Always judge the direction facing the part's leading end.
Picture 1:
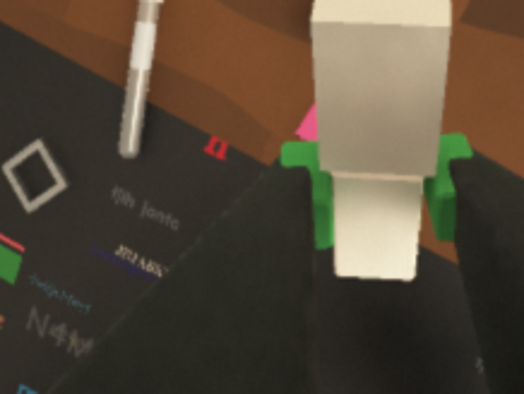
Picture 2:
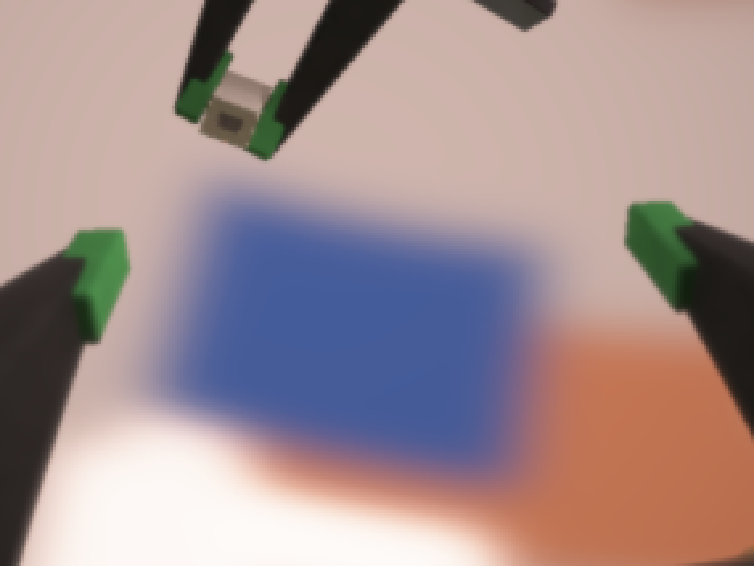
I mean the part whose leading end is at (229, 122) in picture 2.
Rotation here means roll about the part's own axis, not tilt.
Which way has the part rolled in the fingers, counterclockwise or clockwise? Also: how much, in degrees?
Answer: 7 deg counterclockwise
